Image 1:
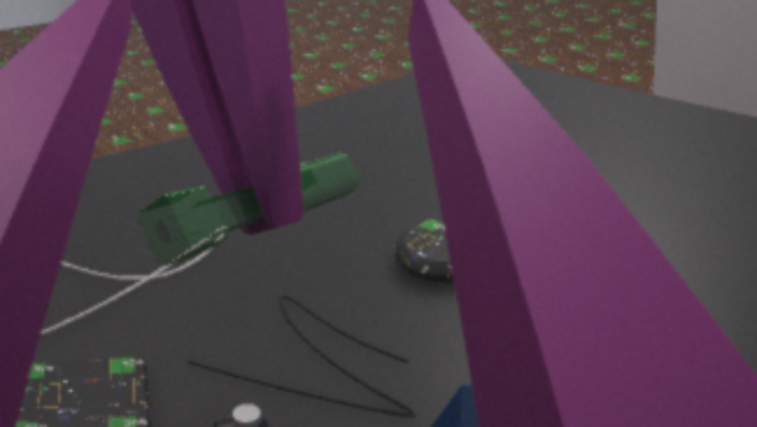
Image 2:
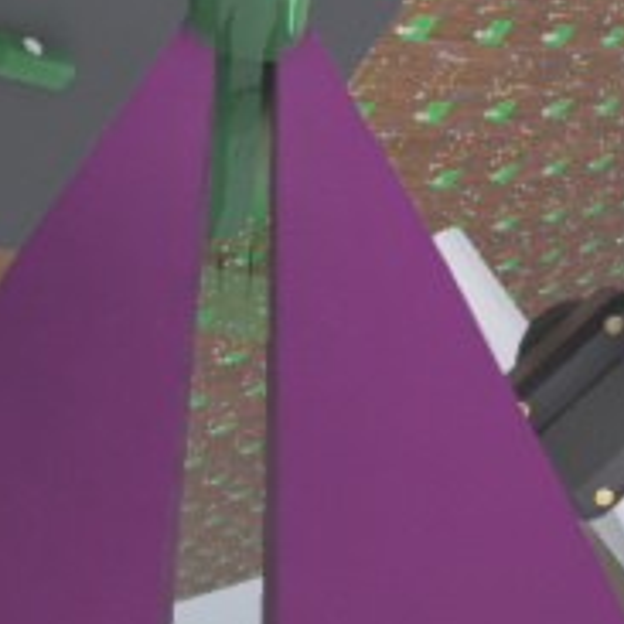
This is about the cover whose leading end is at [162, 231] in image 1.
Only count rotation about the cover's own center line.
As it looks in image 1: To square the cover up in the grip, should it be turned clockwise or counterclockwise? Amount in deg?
clockwise, 11.4°
